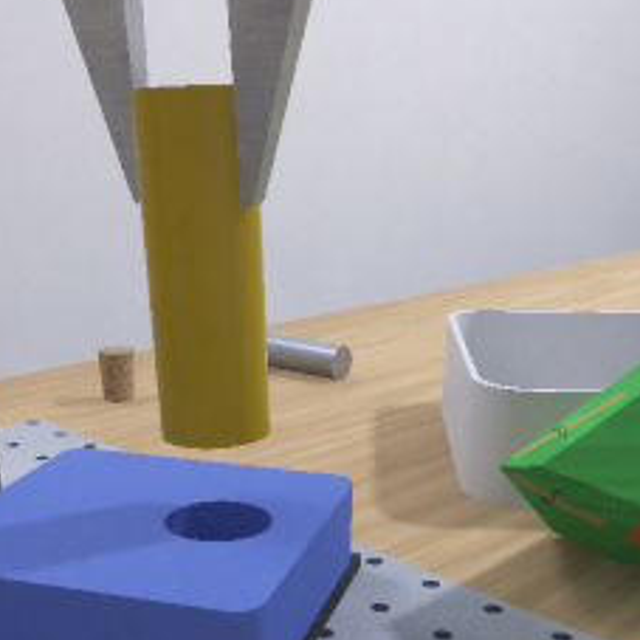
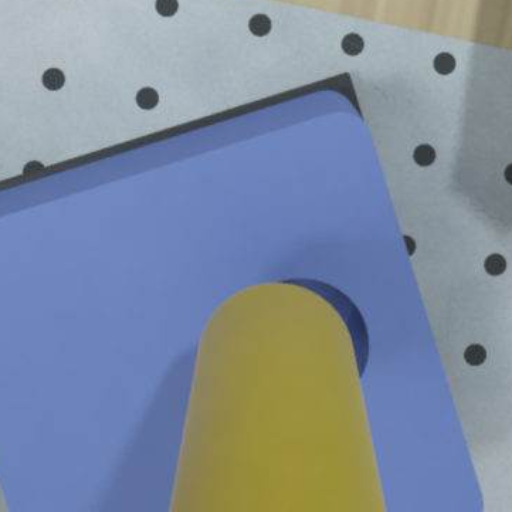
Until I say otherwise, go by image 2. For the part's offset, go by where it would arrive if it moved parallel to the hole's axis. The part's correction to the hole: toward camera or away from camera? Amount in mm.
Away from camera, 8.6 mm.
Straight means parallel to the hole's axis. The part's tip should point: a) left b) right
a
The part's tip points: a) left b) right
b
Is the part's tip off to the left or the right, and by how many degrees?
The right, 3°
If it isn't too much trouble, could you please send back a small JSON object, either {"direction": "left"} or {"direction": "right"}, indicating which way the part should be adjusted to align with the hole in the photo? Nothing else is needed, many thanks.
{"direction": "right"}
